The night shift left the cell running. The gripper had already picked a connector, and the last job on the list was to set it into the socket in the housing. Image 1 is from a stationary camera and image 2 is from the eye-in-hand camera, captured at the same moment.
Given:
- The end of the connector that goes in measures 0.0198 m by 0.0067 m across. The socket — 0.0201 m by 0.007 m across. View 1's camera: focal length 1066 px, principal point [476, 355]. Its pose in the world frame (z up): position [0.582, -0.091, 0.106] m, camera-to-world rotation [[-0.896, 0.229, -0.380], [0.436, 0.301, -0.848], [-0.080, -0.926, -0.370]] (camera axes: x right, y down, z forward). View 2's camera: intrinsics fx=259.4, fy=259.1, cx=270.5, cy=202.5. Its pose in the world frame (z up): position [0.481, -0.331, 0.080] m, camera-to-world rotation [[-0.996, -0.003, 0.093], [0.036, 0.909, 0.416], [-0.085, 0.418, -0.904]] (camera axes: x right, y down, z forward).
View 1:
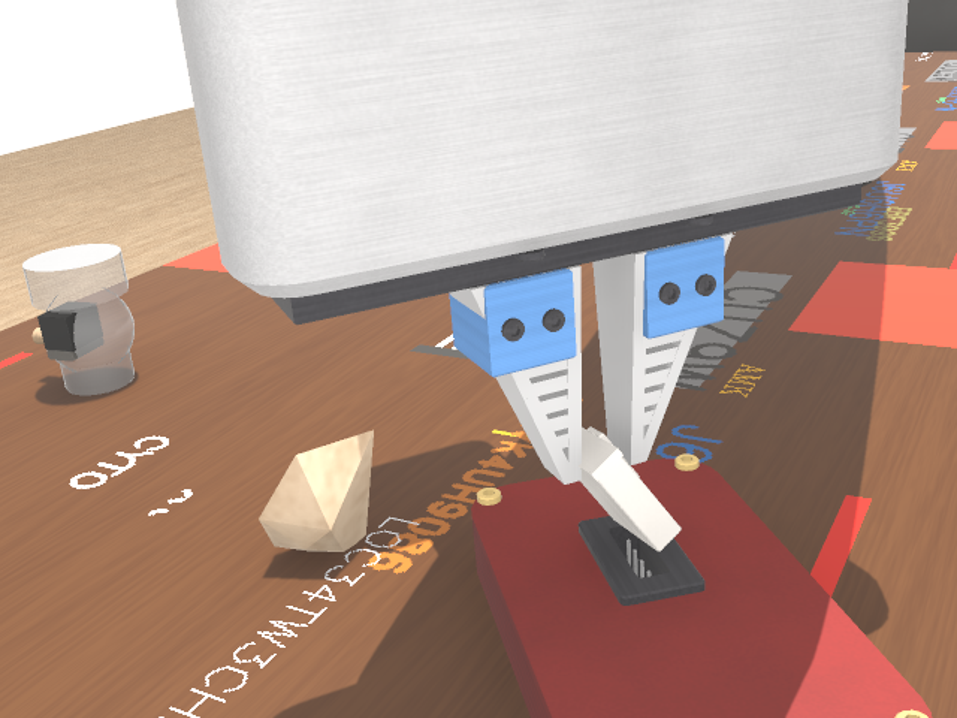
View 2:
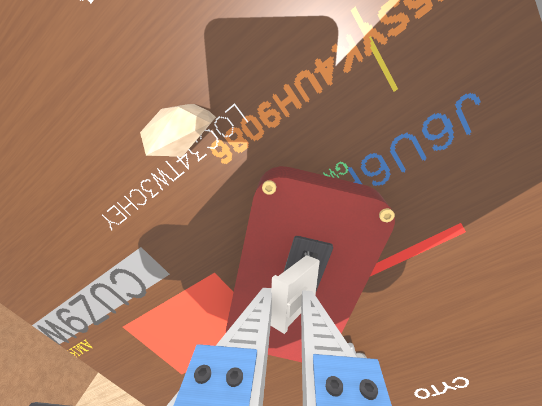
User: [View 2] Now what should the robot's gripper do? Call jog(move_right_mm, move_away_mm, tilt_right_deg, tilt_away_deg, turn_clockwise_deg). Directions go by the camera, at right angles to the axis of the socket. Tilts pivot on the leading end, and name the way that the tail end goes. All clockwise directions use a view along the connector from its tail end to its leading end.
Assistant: jog(-2.3, -0.1, 31, 13, 12)
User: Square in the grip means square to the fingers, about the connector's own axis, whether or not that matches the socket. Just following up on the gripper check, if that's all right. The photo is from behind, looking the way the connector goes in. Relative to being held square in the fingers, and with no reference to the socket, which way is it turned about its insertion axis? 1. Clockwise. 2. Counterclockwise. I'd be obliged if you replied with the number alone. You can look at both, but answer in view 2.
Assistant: 1
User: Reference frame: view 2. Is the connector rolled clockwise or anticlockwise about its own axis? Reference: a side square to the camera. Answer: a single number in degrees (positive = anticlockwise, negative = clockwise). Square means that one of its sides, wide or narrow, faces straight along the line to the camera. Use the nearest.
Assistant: 34
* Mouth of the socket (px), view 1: [638, 549]
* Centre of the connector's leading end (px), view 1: [646, 524]
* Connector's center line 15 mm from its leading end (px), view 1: [606, 477]
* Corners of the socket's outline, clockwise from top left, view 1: [607, 528], [637, 523], [671, 572], [638, 578]
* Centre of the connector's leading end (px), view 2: [310, 277]
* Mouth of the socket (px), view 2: [305, 269]
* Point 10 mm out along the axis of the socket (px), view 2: [305, 284]
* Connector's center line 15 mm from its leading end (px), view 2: [292, 293]
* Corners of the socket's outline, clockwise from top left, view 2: [303, 250], [318, 253], [306, 287], [292, 283]
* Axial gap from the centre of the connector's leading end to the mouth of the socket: 5.3 mm
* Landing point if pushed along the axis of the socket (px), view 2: [310, 269]
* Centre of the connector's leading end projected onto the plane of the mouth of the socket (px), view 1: [647, 546]
